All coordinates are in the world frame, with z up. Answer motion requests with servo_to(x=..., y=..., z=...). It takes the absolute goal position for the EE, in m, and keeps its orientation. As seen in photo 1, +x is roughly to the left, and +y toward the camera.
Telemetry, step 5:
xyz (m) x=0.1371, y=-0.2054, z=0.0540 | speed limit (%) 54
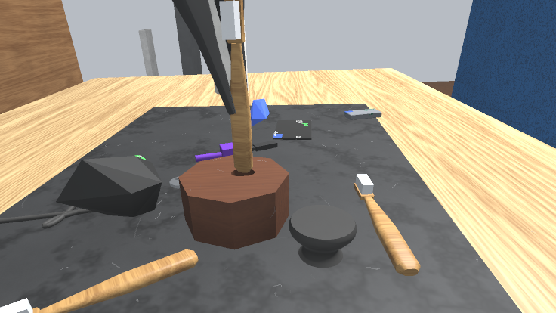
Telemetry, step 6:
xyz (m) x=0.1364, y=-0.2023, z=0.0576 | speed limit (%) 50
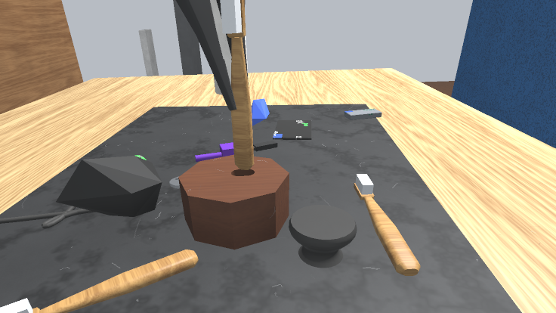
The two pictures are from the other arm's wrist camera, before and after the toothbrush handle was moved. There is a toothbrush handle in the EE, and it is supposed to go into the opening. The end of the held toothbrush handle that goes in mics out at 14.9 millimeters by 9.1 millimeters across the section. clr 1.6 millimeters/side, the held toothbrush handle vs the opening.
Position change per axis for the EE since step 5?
x=-0.0007, y=0.0031, z=0.0036

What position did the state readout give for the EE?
x=0.1364, y=-0.2023, z=0.0576

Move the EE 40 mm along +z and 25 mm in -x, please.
servo_to(x=0.1114, y=-0.2023, z=0.0976)
